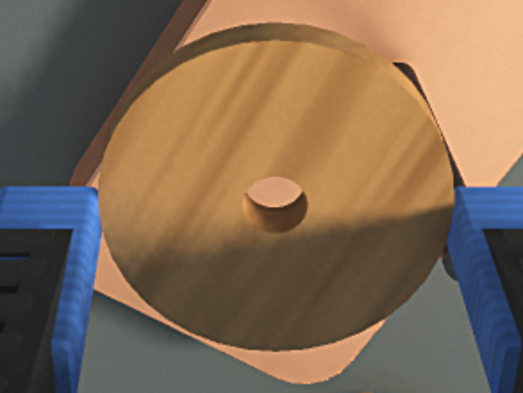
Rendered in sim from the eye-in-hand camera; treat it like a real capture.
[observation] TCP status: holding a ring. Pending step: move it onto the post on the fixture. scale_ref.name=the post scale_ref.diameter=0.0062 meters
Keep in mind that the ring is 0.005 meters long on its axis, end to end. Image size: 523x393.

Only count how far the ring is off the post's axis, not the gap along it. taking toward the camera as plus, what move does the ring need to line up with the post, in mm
-18 mm
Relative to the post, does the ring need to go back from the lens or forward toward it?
Back from the lens, 18 mm.
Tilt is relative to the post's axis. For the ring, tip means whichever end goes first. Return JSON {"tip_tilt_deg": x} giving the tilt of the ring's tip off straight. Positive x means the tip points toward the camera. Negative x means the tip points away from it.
{"tip_tilt_deg": -2}
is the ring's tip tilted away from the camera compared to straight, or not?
yes
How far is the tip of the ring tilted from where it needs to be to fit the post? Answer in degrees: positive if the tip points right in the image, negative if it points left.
+2°
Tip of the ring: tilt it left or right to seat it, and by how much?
Left by 2°
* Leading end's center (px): (274, 180)
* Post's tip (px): (470, 261)
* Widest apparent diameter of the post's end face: 53 px
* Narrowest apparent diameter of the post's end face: 43 px
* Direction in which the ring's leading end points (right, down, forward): [0.02, -0.35, 0.94]
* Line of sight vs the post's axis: 38°
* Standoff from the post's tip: 2 mm
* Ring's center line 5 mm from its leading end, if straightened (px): (277, 205)
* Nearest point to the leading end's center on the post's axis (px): (473, 270)
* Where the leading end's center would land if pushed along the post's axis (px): (273, 171)
